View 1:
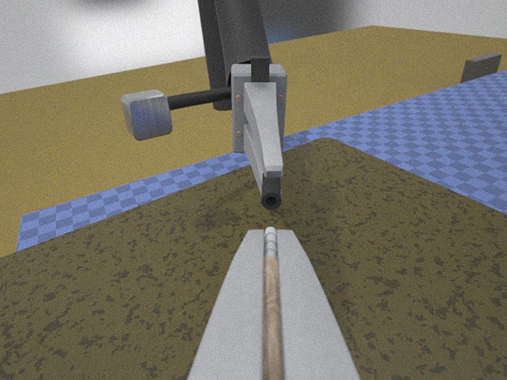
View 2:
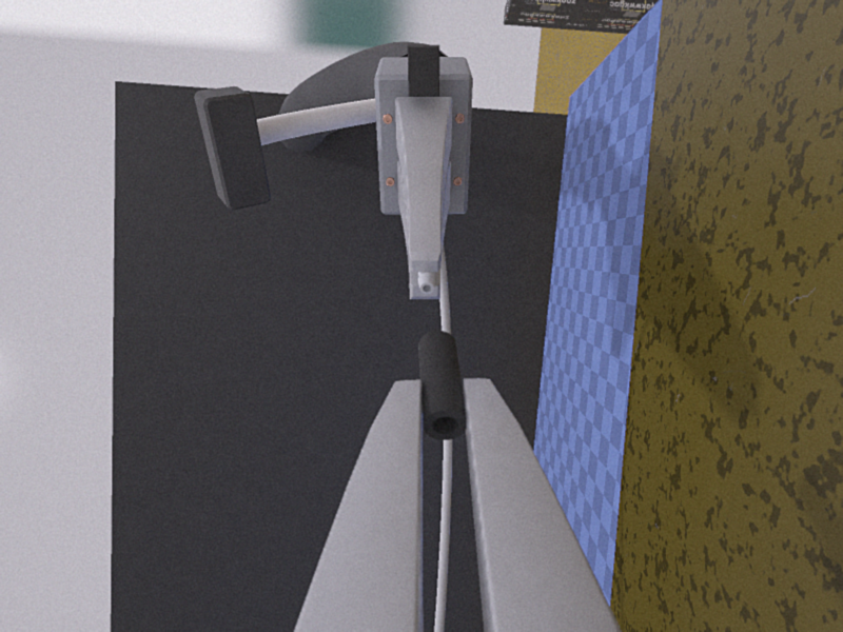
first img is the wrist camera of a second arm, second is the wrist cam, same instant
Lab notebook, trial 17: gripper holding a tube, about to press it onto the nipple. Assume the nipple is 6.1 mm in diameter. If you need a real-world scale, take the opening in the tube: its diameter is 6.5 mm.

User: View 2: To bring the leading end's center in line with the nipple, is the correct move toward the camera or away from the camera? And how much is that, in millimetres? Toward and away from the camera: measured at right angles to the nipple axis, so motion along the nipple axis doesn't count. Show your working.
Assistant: View 2: leading end at [437, 344], nipple at [427, 288]
View 1: leading end at [271, 201], nipple at [270, 230]
Let g be the gap along the axis, d the offset away from view 2's camera, and s the offset to the right in view 2
s ≈ 2.8 mm
In view 2 it looks 16.5 mm out along the axis: 0.56 g + 0.83 d - 0.01 s = 16.5
In view 1 it looks 0.1 mm across the axis (right is positive): 1.0 d - 0.03 s = 0.1
Solving: g = 29.2 mm, d = 0.2 mm
=> toward, 0.2 mm
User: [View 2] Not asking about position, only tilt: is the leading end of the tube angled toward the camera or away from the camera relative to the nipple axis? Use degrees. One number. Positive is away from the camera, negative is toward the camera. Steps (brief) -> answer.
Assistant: If it were straight, the tube would be seen about 40° from end-on
It's seen about 40° from end-on
Its tail end leans 40 - 40 = 0°
=> 0
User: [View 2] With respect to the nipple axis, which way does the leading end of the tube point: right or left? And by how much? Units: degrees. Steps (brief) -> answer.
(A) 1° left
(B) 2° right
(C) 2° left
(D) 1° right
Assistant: Leading end at [437, 344]
30 mm back along its center line: [444, 420]
If it were straight, that would be at [439, 421]
The difference has a component of 5.0 px right
At about 3.99 px/mm, that's 5.0 / 3.99 = 1.3 mm
Its tail end leans asin(1.3 / 30) = 2° that way, so its leading end points left
=> C
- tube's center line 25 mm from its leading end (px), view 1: [271, 180]
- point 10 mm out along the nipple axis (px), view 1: [270, 218]
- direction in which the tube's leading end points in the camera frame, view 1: [-0.05, 0.47, -0.88]
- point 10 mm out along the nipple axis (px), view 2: [427, 305]
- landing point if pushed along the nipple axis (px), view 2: [435, 288]
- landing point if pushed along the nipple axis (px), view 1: [270, 235]
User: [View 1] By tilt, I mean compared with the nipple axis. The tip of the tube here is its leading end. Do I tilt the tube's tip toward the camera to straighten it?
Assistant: No.
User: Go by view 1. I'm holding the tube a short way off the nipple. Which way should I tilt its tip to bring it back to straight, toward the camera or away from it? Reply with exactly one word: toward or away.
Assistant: away
